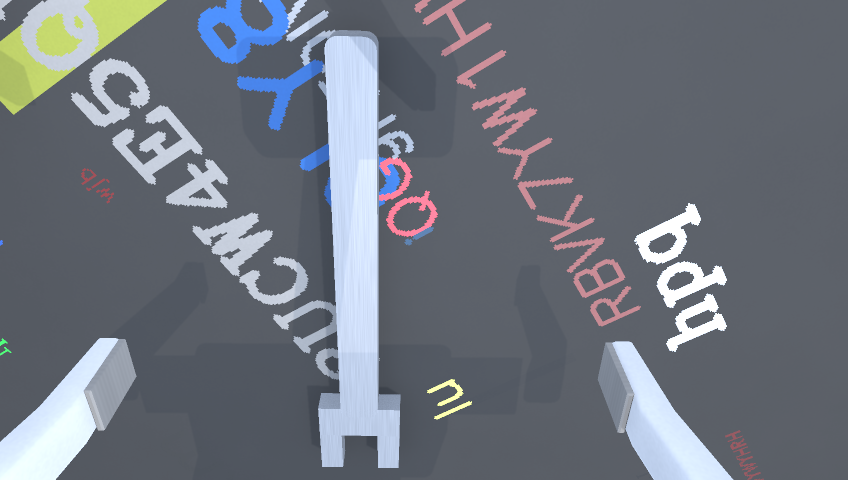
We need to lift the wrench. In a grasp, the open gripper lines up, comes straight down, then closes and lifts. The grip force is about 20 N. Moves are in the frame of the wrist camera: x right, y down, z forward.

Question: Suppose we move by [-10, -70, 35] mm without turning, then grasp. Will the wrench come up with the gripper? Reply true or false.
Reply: true

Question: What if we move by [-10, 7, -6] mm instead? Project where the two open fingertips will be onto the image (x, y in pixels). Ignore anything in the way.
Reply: [68, 399] and [561, 402]
